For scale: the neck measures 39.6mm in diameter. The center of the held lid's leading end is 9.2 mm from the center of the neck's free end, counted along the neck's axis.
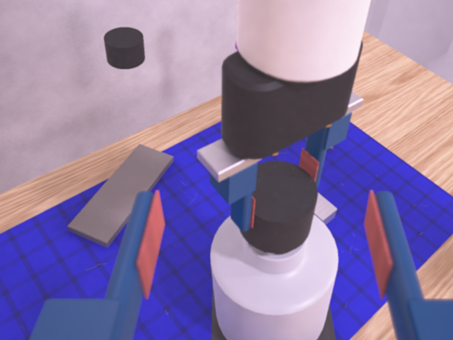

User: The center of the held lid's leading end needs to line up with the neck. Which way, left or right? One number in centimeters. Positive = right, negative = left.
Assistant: 0.11

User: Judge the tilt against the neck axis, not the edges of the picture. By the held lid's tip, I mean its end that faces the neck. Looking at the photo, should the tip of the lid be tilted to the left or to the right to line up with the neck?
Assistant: To the right.

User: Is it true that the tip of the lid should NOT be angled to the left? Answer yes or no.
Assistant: yes

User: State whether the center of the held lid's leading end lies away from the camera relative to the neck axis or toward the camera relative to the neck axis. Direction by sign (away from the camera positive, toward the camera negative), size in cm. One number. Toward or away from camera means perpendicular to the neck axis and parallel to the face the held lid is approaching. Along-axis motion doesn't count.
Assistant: 0.09
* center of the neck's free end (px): [275, 231]
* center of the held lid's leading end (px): [274, 221]
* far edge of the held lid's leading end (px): [276, 192]
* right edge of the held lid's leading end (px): [310, 224]
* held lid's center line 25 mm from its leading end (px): [278, 195]
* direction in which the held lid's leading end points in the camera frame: [-0.07, 0.75, 0.66]
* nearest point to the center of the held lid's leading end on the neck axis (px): [276, 222]
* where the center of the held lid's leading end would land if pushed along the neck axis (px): [273, 230]
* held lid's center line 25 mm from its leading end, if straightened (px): [275, 195]
